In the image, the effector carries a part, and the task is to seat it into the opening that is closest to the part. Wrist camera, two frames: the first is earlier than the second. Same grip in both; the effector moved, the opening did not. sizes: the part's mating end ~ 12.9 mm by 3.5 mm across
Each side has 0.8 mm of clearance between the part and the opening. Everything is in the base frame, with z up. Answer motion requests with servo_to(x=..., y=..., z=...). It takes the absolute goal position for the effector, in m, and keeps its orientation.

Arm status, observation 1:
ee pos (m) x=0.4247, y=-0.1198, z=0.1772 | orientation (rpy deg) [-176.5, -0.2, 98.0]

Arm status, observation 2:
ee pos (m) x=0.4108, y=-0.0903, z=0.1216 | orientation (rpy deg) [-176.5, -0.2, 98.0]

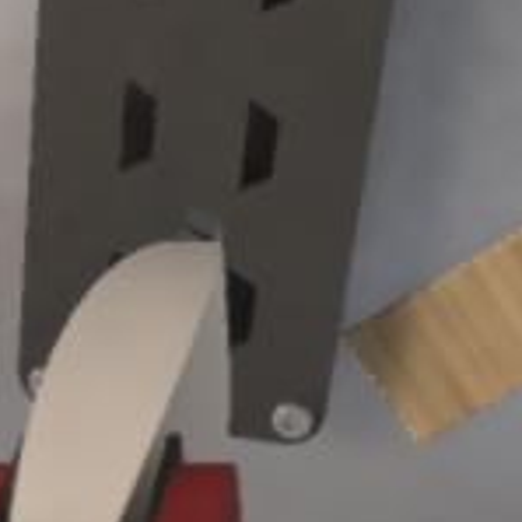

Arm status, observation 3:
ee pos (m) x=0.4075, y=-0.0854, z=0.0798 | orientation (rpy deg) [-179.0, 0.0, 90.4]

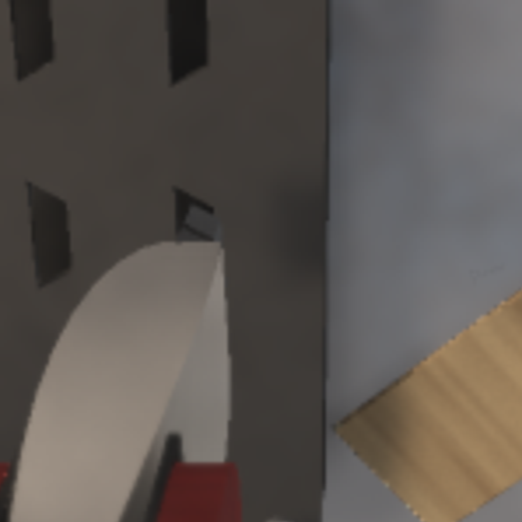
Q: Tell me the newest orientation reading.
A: [-179.0, 0.0, 90.4]
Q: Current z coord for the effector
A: 0.0798
